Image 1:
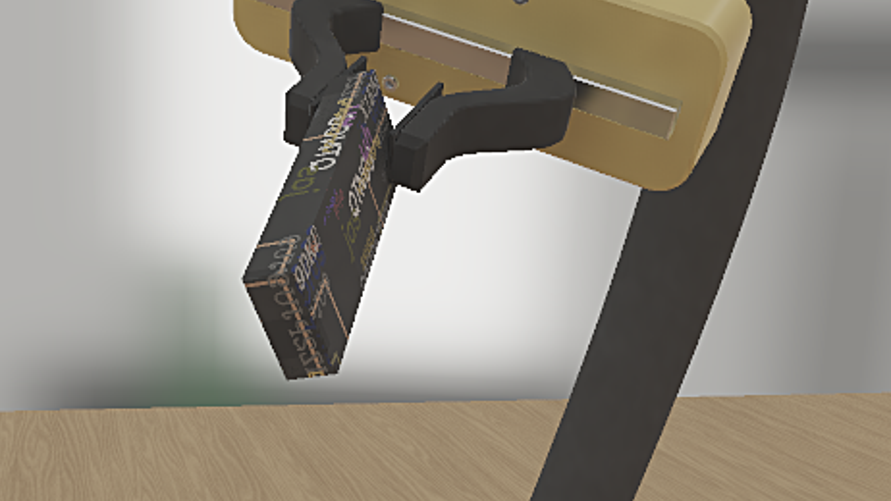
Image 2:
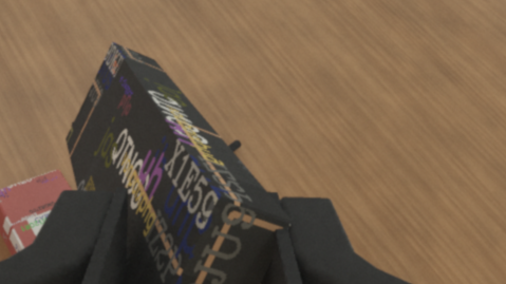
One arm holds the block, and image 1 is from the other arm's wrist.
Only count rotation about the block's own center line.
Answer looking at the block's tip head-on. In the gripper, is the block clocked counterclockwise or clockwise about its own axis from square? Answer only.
Counterclockwise

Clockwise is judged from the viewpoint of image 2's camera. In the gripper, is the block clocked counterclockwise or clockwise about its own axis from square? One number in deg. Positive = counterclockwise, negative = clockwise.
-25
